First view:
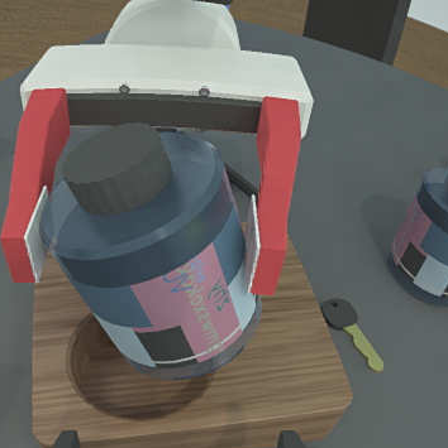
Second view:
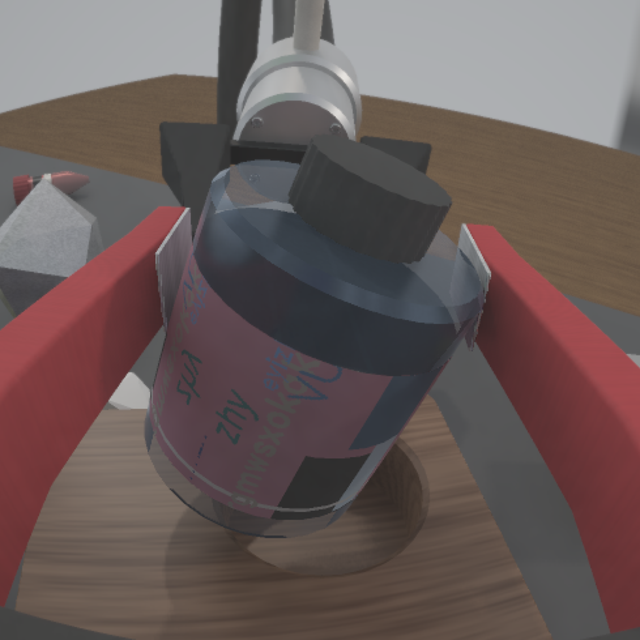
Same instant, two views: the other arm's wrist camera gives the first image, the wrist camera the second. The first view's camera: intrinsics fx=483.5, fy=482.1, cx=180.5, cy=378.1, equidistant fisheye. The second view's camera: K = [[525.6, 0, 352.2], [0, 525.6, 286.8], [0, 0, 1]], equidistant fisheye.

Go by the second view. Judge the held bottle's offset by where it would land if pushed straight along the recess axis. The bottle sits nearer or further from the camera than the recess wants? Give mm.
Nearer, 3.3 mm.

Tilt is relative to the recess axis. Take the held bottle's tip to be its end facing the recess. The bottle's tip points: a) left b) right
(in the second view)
a

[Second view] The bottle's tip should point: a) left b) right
b

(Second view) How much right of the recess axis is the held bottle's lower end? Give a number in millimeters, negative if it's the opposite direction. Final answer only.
-18.4

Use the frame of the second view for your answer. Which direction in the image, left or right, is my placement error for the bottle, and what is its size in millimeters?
Left, 18.4 mm
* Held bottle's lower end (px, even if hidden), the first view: [188, 317]
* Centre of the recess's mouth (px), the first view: [141, 352]
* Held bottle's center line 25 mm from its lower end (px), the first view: [168, 275]
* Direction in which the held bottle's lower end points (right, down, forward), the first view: [0.29, 0.49, 0.82]
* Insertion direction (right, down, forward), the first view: [-0.04, 0.52, 0.85]
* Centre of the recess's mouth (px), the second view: [321, 483]
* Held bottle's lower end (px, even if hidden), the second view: [253, 446]
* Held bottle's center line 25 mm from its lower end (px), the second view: [284, 378]
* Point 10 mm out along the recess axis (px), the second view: [322, 460]
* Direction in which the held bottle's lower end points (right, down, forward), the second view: [-0.40, 0.81, 0.43]
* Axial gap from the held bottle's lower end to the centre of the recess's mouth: 19.3 mm
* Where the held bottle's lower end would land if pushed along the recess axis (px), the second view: [257, 491]
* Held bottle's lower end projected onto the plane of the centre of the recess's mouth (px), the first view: [185, 346]

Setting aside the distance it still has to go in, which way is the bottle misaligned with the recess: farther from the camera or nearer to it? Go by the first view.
Farther

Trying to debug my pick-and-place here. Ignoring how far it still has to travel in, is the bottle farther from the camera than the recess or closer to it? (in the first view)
Farther
